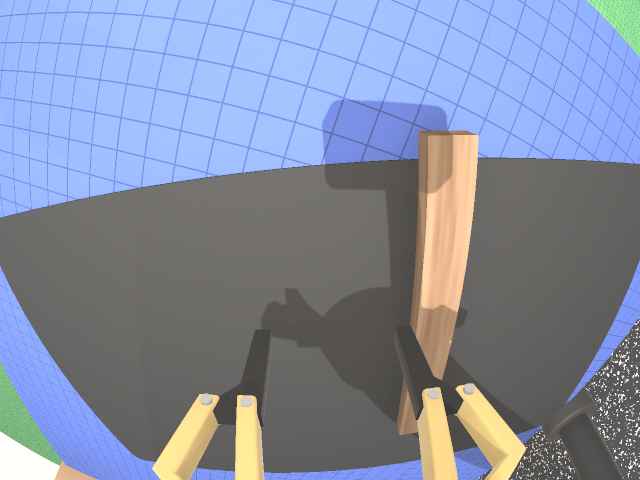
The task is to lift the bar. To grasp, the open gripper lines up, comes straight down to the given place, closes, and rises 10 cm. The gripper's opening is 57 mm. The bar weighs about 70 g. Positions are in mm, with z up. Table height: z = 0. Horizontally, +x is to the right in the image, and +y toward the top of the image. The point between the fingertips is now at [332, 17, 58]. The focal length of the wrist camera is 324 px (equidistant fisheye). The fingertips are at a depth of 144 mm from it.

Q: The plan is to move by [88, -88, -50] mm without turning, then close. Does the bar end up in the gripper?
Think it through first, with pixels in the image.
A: Open fingertips: [403, 369] and [469, 362]
Their height above the table: 9 mm
Way in: clear.
The fingers overlap it by 6 mm from their tips.
Width at the pads: 29 mm
Once gripped, the pads press on it about 10° from head-on.
Weight: about 70 g
Center of mass: [431, 331], 39 mm horizontally from the middle of where it's gripped
The pads can hold that.
Answer: Yes.

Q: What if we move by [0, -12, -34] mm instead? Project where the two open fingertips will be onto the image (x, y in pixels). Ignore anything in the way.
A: [278, 310] and [379, 308]

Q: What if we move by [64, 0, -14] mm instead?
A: [401, 314] and [497, 306]
